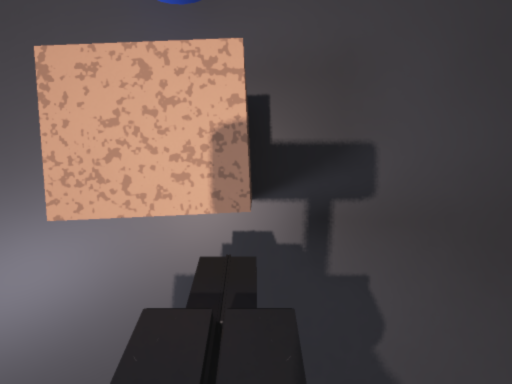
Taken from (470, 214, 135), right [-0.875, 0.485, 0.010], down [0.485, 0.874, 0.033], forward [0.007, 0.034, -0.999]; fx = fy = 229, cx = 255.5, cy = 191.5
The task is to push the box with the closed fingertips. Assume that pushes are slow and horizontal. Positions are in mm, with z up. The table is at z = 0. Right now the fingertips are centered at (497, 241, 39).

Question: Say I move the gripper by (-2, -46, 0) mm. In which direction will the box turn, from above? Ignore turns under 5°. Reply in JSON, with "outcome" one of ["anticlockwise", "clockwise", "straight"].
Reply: {"outcome": "straight"}
